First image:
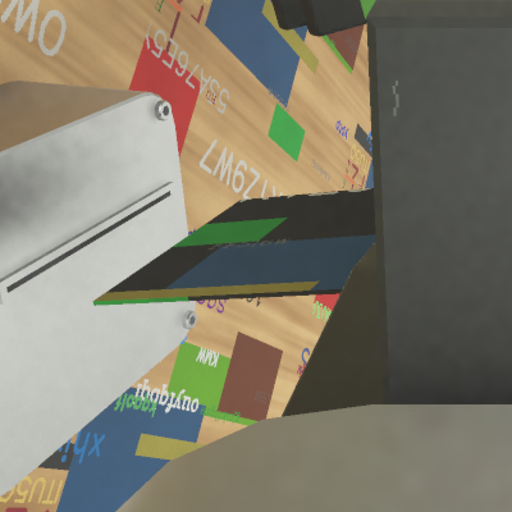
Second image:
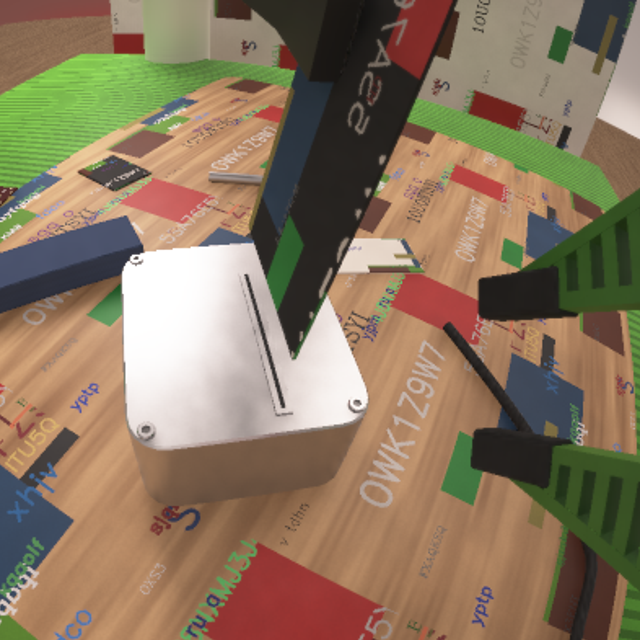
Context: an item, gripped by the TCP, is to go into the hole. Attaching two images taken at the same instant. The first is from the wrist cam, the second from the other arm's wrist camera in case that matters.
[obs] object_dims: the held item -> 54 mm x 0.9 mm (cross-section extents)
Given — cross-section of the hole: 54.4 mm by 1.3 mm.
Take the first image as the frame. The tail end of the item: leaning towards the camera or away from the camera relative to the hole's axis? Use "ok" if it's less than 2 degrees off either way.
Towards

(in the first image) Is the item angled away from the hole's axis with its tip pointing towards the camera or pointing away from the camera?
Away

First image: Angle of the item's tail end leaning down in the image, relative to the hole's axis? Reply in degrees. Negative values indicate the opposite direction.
-10

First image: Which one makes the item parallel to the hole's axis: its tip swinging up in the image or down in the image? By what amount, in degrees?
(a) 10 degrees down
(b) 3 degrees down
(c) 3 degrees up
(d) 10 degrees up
d

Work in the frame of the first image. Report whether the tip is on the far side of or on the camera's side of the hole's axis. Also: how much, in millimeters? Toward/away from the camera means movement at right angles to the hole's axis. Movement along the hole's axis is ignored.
0.0 mm

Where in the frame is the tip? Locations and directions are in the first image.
(175, 246)

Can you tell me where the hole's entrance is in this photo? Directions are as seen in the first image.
(98, 235)

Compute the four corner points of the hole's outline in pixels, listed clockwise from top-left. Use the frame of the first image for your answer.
(10, 285), (167, 191), (168, 196), (11, 290)

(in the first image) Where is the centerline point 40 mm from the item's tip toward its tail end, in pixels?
(342, 234)

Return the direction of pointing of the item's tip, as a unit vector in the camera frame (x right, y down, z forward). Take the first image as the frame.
[-0.94, 0.08, 0.34]

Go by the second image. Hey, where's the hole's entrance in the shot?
(262, 332)

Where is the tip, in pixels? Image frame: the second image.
(268, 283)

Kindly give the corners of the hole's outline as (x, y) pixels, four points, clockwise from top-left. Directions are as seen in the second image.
(244, 276), (248, 275), (285, 404), (280, 404)

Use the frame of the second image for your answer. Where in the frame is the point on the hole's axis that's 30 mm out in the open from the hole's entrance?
(271, 252)

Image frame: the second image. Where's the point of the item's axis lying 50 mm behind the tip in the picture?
(330, 111)

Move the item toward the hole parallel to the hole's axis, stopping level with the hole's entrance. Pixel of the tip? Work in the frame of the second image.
(262, 332)

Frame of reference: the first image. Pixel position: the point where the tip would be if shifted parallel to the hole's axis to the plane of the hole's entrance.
(98, 235)
